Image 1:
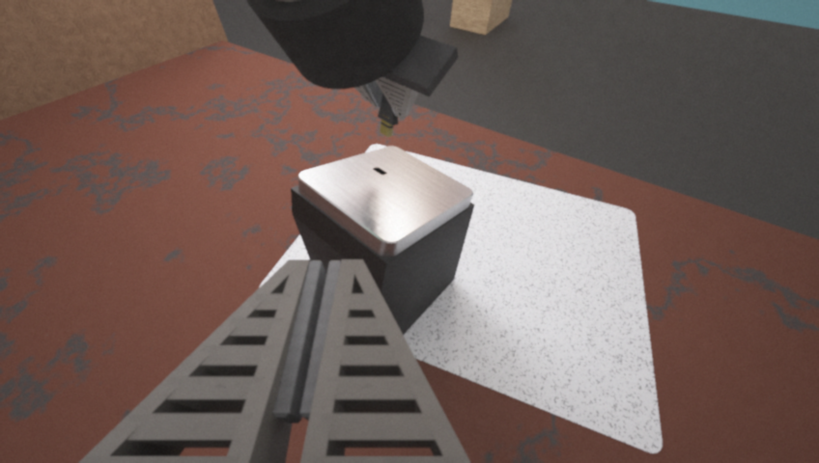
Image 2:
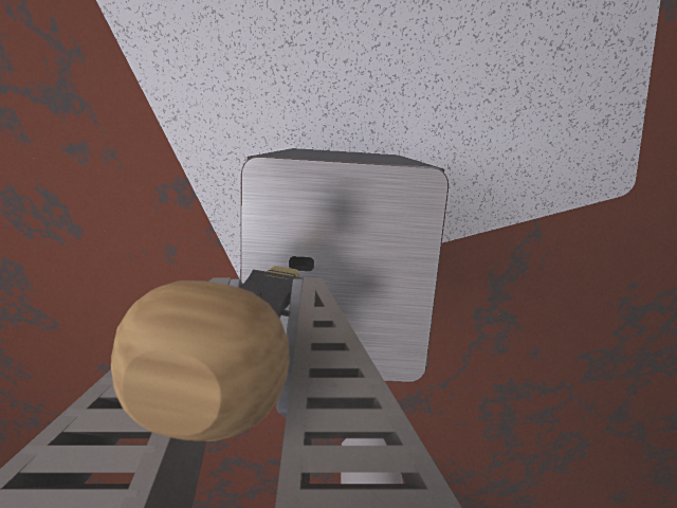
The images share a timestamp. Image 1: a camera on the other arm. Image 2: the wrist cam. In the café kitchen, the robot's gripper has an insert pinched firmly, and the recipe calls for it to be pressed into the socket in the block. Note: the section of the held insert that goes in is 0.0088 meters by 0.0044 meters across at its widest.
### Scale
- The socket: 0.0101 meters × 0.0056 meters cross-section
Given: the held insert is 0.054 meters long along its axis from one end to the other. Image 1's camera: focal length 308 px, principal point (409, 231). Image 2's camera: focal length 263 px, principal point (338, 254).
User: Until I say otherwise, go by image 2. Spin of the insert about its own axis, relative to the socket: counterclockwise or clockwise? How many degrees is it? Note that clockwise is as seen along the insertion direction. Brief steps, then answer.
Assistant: Across its tip, its midline runs from (272, 271) to (298, 276)
Matched to the socket, that would run from (272, 273) to (298, 274)
So it's rolled about 6° clockwise
=> 6 degrees clockwise
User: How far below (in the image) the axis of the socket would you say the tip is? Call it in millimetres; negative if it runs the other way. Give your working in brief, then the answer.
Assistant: Tip at (285, 273), socket at (301, 263)
Gap along the axis ≈ 25.9 mm
Pushed straight in, it lands at (298, 259)
Its miss has a component of 4.4 px up in the image
Scale that way ≈ 2.39 px/mm
Offset = 4.4 / 2.39 = 1.8 mm
=> -1.8
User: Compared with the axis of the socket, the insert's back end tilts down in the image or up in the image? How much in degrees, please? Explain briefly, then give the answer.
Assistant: Tip at (285, 273)
50 mm back along its center line: (192, 371)
If it were straight, that would be at (201, 365)
The difference has a component of 6.2 px down in the image
At about 7.38 px/mm, that's 6.2 / 7.38 = 0.8 mm
Its back end leans asin(0.8 / 50) = 1° that way, so its tip points up in the image
=> 1 degree down
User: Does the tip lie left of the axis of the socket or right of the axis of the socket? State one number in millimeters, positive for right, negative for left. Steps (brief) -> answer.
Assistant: Tip at (285, 273), socket at (301, 263)
Gap along the axis ≈ 25.9 mm
Pushed straight in, it lands at (298, 259)
Its miss has a component of 2.9 px left
Scale that way ≈ 2.43 px/mm
Offset = 2.9 / 2.43 = 1.2 mm
=> -1.2
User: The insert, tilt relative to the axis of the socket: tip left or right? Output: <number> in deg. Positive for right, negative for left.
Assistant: +1
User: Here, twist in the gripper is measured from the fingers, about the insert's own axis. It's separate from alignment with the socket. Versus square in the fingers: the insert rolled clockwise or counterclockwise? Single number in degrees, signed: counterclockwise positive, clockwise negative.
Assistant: -10
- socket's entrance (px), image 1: (379, 171)
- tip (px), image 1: (385, 134)
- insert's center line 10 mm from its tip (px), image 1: (387, 118)
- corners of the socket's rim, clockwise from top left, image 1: (371, 168), (377, 166), (387, 173), (382, 175)
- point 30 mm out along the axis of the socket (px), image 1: (386, 129)
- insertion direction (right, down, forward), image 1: [-0.20, 0.76, 0.62]
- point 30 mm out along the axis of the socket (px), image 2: (286, 283)
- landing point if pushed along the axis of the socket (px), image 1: (380, 169)
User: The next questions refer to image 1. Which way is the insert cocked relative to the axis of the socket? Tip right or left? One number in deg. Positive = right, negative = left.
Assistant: +2
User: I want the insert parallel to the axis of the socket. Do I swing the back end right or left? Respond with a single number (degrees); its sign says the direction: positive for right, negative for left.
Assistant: +2
